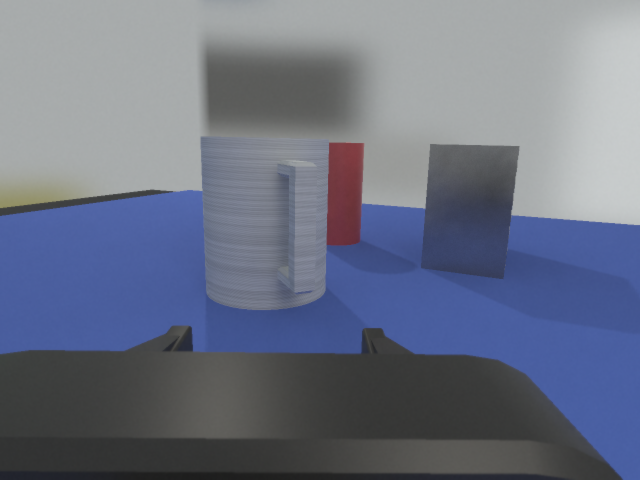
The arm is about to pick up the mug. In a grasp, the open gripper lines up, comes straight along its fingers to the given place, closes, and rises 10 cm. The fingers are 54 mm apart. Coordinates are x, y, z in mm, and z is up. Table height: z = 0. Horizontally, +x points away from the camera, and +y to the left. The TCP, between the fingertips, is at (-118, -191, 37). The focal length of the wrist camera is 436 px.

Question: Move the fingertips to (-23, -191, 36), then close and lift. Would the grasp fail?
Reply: Yes

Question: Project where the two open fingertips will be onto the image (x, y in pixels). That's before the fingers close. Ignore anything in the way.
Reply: (245, 262) and (346, 263)
